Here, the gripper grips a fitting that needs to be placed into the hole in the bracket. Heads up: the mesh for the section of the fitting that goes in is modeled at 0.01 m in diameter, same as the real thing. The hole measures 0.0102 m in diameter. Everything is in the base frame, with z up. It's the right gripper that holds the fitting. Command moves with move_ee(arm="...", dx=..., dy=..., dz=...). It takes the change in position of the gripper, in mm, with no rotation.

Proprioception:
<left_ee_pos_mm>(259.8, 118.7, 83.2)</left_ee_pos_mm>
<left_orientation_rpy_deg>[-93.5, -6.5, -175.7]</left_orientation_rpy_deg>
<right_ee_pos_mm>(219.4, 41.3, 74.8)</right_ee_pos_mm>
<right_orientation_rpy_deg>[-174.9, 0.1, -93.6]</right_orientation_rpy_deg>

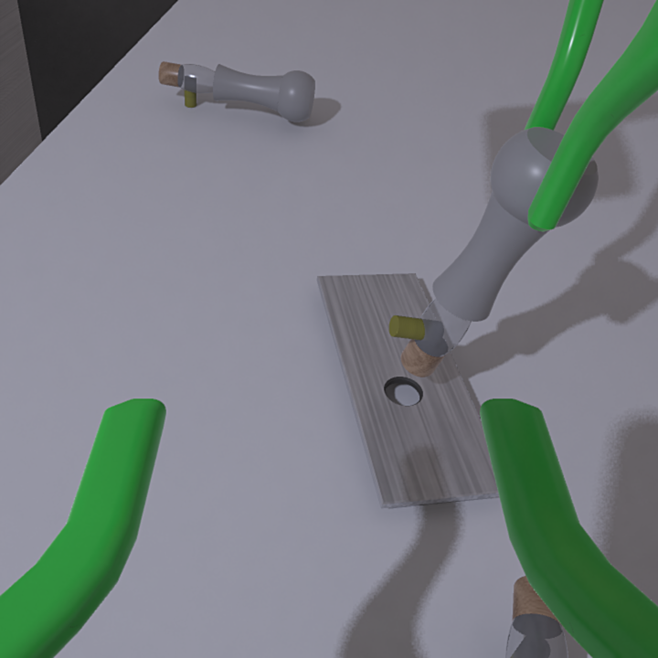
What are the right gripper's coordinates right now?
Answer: (219.4, 41.3, 74.8)
